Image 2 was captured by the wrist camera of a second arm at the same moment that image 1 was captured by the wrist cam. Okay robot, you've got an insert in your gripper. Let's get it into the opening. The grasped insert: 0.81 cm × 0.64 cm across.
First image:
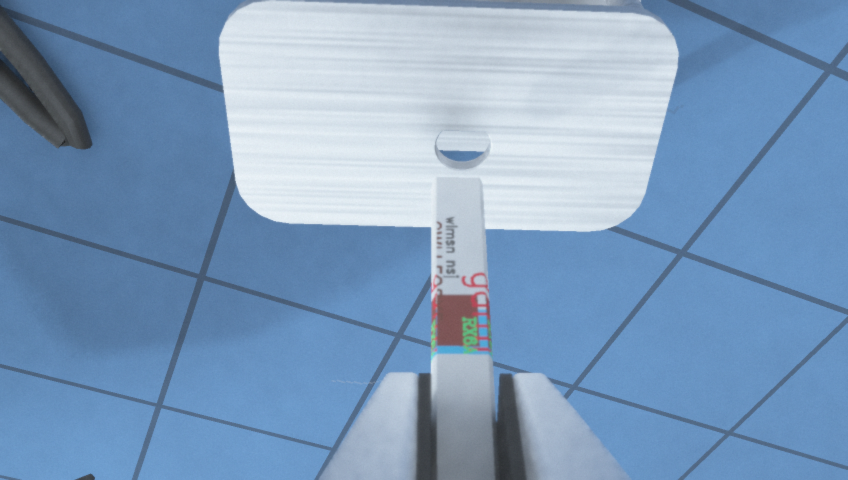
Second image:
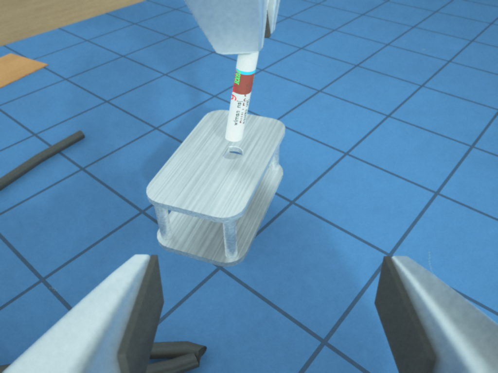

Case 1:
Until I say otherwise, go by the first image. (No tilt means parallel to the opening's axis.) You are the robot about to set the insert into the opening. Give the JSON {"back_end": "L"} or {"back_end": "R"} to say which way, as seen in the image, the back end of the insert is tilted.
{"back_end": "L"}
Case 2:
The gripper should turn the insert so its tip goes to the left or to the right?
So the tip goes to the left.
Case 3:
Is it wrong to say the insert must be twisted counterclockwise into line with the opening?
Yes
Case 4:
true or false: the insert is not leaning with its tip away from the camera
true
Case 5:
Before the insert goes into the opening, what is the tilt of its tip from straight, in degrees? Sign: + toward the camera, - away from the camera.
+11°
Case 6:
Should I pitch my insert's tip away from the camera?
Yes.
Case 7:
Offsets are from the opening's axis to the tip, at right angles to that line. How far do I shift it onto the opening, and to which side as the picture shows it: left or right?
1.5 mm to the right
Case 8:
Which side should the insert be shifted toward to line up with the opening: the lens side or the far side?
the lens side
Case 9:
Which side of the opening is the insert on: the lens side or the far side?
the far side
